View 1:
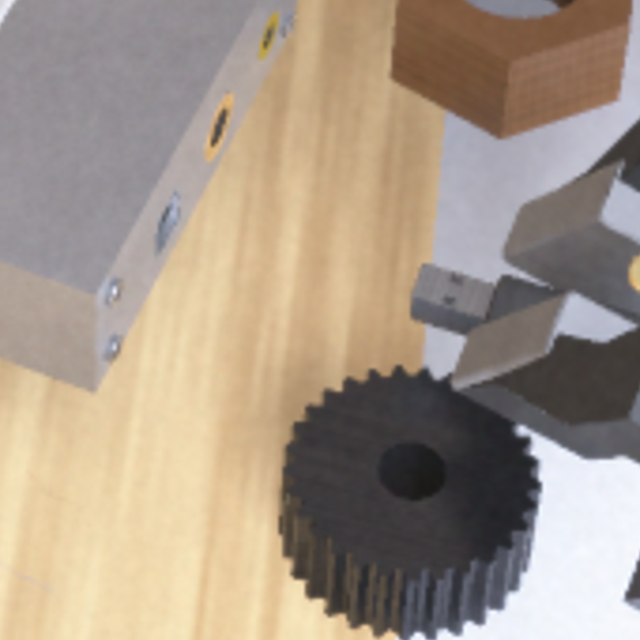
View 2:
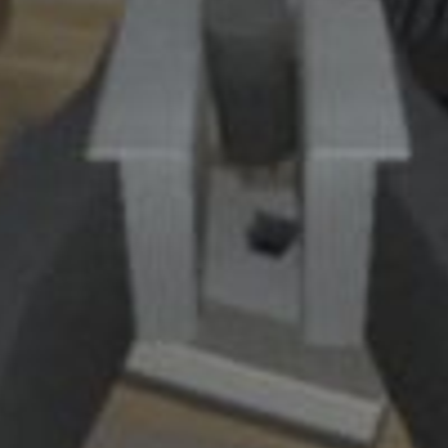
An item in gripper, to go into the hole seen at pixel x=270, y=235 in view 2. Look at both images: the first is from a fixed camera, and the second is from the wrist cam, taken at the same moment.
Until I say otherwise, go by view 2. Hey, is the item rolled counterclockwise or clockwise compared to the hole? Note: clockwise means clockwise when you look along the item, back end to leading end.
Counterclockwise

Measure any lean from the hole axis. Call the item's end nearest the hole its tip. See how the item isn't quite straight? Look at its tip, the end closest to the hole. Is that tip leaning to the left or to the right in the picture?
Right

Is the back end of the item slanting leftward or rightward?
It slants leftward.

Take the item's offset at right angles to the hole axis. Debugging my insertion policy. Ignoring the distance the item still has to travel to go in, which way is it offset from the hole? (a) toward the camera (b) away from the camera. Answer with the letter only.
a

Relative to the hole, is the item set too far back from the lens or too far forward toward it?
Too far forward toward the lens, 8 mm.
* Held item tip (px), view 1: [417, 287]
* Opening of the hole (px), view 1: [167, 222]
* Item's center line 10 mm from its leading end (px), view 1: [480, 307]
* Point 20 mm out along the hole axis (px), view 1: [285, 263]
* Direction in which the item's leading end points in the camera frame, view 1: [-0.91, -0.26, 0.32]
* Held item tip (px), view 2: [263, 168]
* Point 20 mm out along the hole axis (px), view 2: [269, 186]
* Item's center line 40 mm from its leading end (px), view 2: [245, 7]
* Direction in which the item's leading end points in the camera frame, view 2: [0.05, 0.52, 0.85]
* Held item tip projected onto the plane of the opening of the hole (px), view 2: [266, 277]
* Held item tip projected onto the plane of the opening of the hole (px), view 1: [163, 198]
